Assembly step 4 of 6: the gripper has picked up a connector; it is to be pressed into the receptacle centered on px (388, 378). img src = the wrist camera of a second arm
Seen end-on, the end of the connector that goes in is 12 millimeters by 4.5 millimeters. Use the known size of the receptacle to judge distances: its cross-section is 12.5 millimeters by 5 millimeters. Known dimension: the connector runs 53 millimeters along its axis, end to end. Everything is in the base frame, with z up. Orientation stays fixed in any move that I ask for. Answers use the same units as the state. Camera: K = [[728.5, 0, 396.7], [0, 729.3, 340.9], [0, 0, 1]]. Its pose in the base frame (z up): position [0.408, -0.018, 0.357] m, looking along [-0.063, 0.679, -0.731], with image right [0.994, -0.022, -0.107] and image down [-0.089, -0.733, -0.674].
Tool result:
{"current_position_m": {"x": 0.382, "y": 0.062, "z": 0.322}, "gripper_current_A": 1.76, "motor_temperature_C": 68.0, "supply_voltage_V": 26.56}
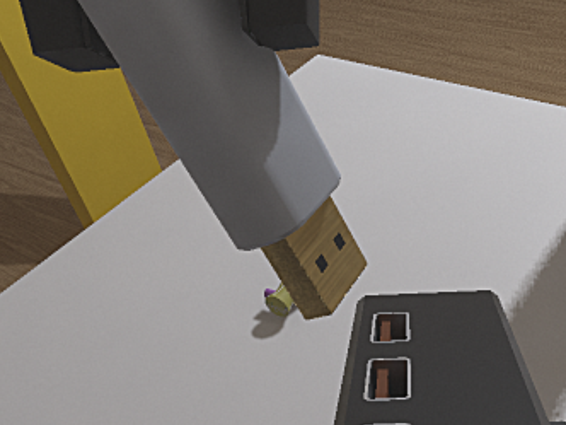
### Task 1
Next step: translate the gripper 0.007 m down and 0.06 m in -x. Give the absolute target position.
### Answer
{"x": 0.322, "y": 0.062, "z": 0.315}

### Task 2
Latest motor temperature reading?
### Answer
68.0 C
